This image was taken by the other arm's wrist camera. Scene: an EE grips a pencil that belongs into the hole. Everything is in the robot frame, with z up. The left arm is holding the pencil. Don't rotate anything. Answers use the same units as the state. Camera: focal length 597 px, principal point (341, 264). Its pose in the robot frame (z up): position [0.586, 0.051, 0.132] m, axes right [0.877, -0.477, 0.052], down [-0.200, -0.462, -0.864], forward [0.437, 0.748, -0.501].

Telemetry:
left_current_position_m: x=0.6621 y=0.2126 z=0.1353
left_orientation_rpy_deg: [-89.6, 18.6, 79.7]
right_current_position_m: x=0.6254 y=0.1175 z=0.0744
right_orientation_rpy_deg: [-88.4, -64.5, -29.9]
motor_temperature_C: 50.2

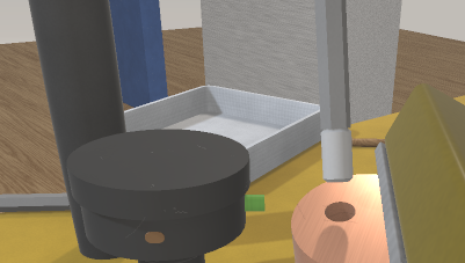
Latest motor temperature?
50.2 C
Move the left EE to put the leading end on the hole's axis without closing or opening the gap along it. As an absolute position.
x=0.6609 y=0.2098 z=0.1345
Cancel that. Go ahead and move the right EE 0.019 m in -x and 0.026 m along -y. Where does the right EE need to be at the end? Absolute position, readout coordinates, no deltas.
x=0.6064 y=0.0915 z=0.0744
